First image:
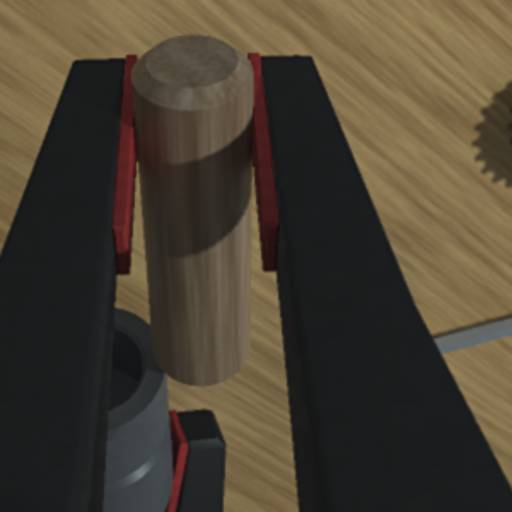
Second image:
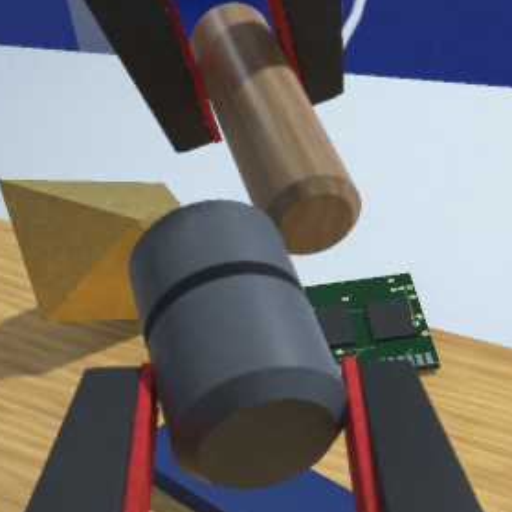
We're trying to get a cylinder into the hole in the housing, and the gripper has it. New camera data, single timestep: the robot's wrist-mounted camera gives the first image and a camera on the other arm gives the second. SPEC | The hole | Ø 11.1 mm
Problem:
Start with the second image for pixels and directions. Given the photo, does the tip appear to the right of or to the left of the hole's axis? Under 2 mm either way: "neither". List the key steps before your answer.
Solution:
Tip at [316, 224], hole at [206, 262]
Gap along the axis ≈ 0.6 mm
Pushed straight in, it lands at [318, 228]
Its miss has a component of 116.4 px right
Scale that way ≈ 9.67 px/mm
Offset = 116.4 / 9.67 = 12.0 mm
=> Right

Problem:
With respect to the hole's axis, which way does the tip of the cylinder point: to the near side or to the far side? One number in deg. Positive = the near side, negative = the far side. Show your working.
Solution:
Tip at [316, 224]
30 mm back along its center line: [245, 73]
If it were straight, that would be at [245, 73]
The difference has a component of 0.0 px to the near side
At about 6.77 px/mm, that's 0.0 / 6.77 = 0.0 mm
Its rear end leans asin(0.0 / 30) = 0° that way
=> 0
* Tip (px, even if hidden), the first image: [201, 350]
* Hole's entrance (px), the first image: [92, 365]
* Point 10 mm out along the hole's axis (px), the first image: [84, 304]
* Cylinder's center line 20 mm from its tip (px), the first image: [197, 220]
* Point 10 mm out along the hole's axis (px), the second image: [186, 202]
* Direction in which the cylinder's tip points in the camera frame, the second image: [0.26, 0.69, -0.67]
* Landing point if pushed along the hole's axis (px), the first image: [201, 353]
